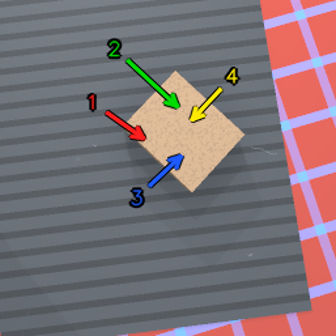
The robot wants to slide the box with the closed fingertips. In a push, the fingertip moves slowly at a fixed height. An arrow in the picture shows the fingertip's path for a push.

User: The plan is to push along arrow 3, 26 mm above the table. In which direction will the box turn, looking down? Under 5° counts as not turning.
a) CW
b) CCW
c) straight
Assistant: b
